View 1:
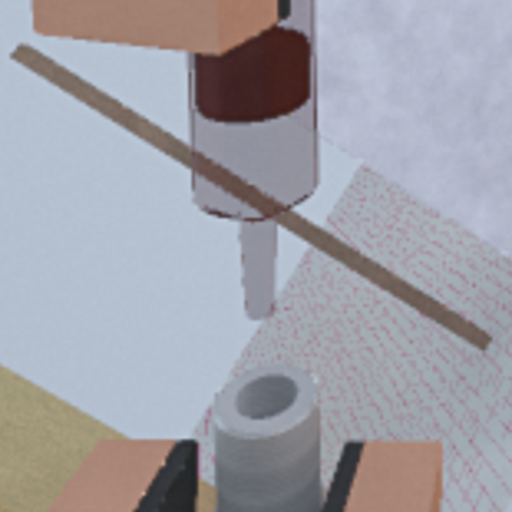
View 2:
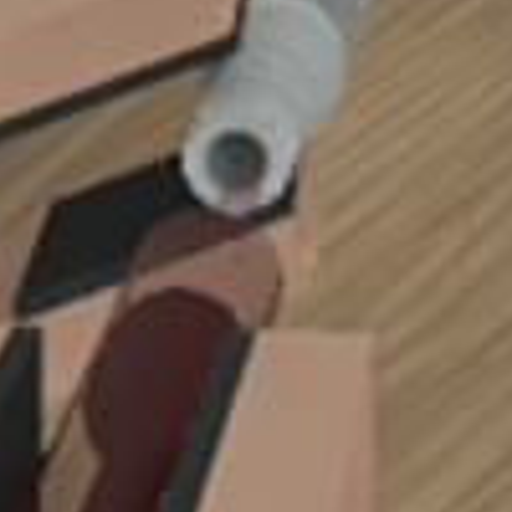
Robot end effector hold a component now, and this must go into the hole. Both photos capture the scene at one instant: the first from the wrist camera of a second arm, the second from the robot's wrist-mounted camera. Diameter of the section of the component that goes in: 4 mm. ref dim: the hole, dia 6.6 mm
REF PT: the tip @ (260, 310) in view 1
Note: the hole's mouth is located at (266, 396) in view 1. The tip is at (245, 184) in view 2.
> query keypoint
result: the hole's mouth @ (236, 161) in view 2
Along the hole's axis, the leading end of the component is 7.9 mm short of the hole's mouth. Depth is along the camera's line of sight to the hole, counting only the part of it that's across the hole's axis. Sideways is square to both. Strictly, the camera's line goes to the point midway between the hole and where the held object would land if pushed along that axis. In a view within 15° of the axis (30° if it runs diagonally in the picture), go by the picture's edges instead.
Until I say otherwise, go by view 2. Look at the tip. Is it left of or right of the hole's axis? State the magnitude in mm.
right, 1.6 mm
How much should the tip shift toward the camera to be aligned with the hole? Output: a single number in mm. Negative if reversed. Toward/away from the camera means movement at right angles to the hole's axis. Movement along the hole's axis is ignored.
-3.1
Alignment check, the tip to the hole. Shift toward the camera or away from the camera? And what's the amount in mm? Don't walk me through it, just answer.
away, 3.1 mm
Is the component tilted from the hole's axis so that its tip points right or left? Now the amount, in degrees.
0°
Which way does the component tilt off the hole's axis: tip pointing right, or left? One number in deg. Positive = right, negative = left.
0
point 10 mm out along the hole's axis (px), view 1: (264, 311)
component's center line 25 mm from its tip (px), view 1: (254, 95)
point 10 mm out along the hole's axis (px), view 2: (213, 219)
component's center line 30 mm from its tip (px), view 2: (160, 405)
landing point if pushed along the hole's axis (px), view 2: (261, 140)
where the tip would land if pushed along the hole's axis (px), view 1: (262, 375)
